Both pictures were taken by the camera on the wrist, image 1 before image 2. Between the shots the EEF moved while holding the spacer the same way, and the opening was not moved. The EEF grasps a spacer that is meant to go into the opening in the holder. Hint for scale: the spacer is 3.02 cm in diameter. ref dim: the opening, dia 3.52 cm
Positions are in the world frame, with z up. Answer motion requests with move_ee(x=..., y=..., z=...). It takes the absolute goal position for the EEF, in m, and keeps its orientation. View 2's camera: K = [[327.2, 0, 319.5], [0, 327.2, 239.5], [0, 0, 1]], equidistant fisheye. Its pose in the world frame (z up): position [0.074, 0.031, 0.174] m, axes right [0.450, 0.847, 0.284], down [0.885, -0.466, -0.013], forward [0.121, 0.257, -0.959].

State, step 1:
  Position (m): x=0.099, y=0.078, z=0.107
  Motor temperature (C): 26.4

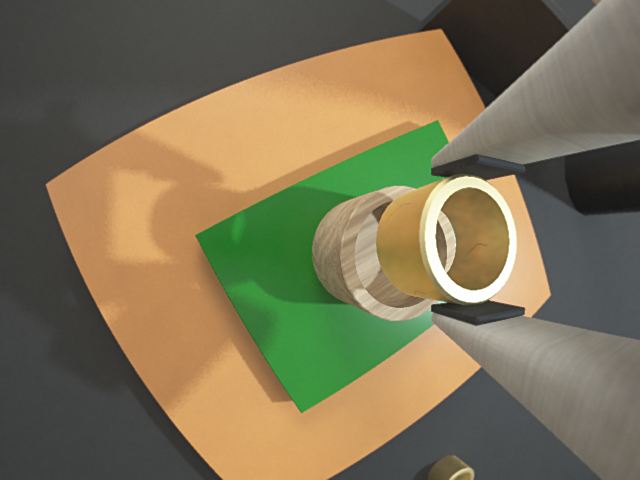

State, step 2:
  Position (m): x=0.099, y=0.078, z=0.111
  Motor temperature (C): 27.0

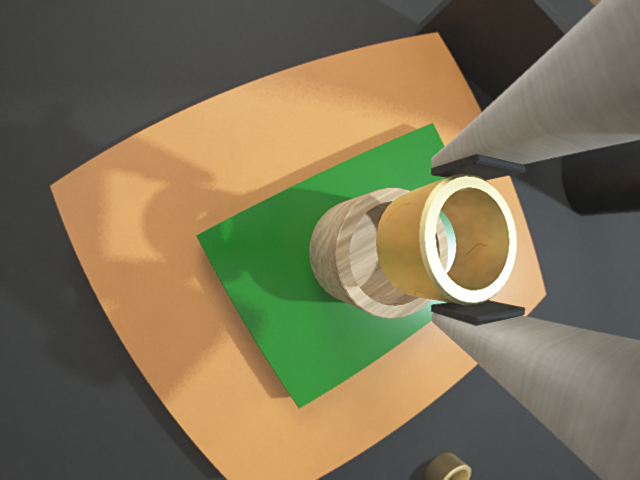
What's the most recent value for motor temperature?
27.0 C
